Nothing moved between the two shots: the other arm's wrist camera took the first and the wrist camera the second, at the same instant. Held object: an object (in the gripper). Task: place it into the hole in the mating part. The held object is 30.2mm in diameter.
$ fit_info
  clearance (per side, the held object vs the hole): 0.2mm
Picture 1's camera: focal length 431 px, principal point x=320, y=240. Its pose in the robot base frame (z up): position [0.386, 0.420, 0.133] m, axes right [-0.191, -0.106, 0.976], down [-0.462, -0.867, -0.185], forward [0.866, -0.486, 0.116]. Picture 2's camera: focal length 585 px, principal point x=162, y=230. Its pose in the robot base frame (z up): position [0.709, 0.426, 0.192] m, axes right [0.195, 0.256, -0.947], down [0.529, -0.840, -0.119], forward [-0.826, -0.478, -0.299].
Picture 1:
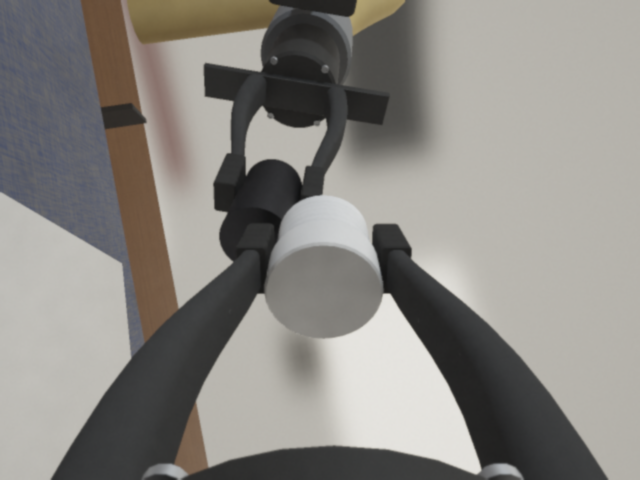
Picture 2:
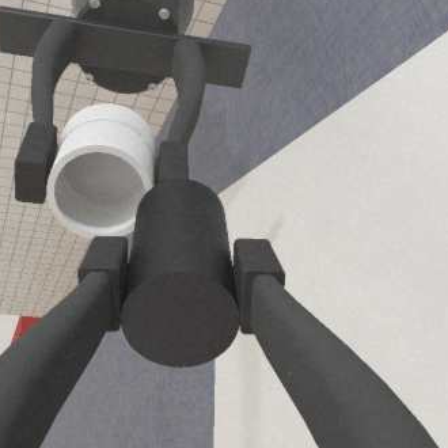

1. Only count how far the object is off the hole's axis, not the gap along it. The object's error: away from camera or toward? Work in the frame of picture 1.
Away from the camera.
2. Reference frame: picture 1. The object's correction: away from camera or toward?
Toward the camera.
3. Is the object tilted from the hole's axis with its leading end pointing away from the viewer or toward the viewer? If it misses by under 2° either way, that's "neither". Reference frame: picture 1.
neither
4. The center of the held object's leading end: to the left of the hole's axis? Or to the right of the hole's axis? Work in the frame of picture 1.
left
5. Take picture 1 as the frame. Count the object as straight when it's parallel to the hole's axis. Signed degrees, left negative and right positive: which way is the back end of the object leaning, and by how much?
+2.0°
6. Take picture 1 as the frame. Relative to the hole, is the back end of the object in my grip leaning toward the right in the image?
Yes
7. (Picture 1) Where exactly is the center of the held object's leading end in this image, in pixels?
x=255, y=240
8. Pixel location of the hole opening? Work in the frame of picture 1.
x=323, y=236
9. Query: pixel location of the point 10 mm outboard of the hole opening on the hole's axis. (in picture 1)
x=323, y=224
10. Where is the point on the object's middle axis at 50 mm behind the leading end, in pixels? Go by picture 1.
x=272, y=191
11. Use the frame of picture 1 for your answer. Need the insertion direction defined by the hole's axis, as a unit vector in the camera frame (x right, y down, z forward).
[0.00, 0.49, -0.87]
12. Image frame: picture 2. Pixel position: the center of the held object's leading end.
x=180, y=219
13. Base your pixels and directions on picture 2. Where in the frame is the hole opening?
x=99, y=194
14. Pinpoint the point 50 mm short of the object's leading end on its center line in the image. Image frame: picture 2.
x=180, y=307
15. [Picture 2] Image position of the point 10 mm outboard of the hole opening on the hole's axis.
x=97, y=208
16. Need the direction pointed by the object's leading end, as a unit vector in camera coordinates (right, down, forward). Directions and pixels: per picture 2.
[0.03, -0.48, 0.88]
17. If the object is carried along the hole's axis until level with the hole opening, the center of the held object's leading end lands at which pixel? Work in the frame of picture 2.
x=180, y=215
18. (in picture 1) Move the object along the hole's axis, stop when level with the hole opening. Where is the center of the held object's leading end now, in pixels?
x=254, y=244
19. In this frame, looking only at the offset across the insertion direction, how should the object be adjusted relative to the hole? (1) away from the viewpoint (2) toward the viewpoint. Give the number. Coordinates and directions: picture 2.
2
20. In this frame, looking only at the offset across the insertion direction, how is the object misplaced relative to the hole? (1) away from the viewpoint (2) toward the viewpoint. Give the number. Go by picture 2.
1
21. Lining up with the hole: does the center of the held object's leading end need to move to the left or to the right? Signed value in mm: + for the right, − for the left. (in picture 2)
-27.6
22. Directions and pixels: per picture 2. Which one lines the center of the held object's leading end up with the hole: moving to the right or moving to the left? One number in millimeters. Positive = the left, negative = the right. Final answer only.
27.6
